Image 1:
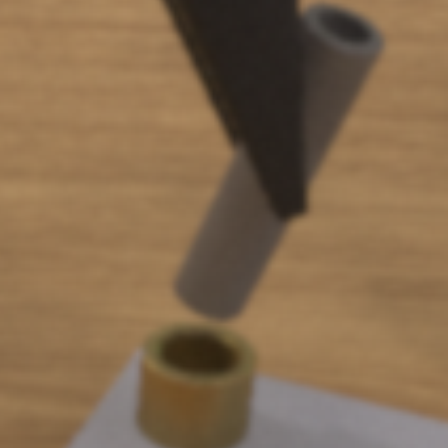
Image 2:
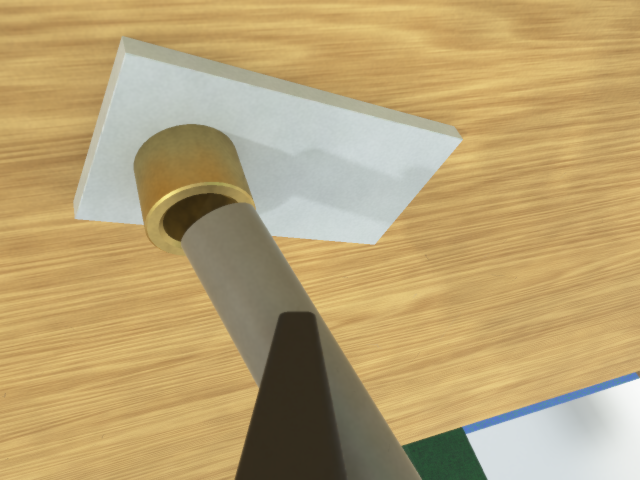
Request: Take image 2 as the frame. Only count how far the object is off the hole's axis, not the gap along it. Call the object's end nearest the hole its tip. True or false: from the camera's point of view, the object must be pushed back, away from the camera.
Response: True
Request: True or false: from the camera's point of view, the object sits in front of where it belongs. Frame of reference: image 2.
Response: True
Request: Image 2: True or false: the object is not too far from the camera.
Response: True
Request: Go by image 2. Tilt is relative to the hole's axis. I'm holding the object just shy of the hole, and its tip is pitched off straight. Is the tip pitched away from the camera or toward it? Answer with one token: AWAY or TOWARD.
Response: TOWARD
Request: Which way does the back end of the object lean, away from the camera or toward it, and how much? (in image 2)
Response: Away from the camera, 12.8 degrees.
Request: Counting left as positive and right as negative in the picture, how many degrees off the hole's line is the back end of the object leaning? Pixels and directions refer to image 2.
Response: -13.1°
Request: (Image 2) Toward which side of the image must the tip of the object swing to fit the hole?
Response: Right
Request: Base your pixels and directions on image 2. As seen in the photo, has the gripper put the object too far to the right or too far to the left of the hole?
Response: It has put it too far to the right.
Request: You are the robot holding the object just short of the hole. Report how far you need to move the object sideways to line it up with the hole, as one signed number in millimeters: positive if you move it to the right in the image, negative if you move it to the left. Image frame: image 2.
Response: -2.6 mm
